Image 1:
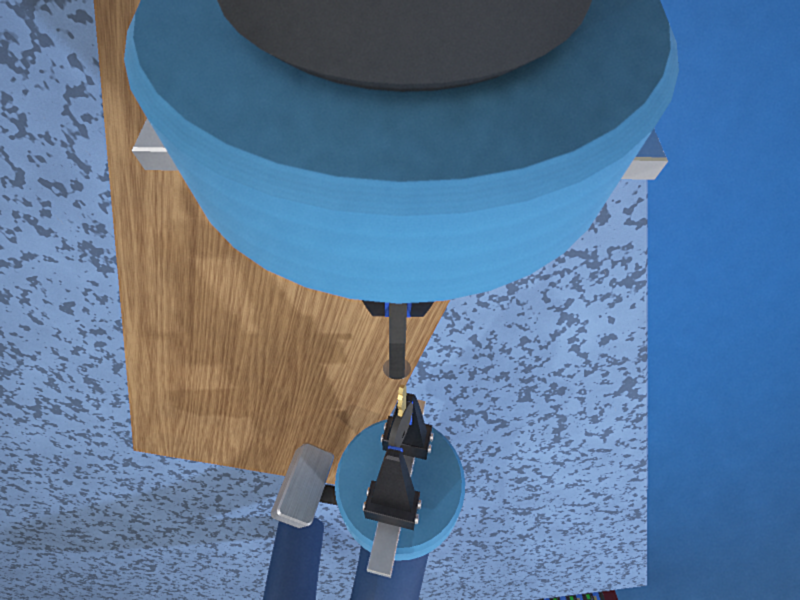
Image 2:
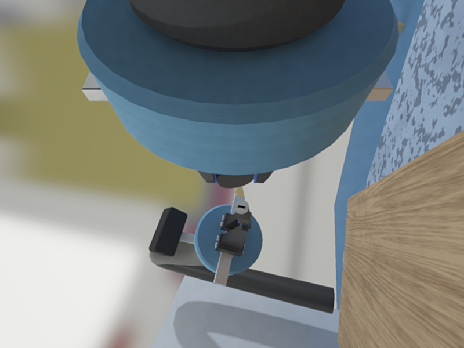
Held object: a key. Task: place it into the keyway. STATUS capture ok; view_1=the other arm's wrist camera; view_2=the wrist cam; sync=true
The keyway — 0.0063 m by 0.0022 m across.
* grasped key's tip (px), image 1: (402, 386)
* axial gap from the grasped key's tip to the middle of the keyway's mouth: 12.9 mm
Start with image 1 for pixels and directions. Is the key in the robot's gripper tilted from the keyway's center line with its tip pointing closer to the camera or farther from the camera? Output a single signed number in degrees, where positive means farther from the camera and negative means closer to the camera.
0.3
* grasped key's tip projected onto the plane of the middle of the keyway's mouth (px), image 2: (242, 204)
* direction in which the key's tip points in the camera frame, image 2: [0.13, 0.50, 0.86]
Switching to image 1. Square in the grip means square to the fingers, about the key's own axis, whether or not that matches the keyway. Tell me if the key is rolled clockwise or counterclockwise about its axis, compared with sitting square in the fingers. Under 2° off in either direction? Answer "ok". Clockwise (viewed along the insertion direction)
counterclockwise
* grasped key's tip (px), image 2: (240, 197)
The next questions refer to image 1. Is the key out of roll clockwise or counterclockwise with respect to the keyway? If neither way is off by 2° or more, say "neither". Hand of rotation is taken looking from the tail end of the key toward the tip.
counterclockwise
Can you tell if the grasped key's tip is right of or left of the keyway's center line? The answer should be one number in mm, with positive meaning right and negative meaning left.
2.5
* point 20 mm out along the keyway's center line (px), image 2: (239, 196)
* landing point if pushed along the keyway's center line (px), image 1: (402, 368)
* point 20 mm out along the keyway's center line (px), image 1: (396, 395)
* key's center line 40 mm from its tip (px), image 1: (400, 433)
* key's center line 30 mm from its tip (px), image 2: (236, 178)
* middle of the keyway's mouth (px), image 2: (241, 206)
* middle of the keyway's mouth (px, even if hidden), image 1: (396, 368)
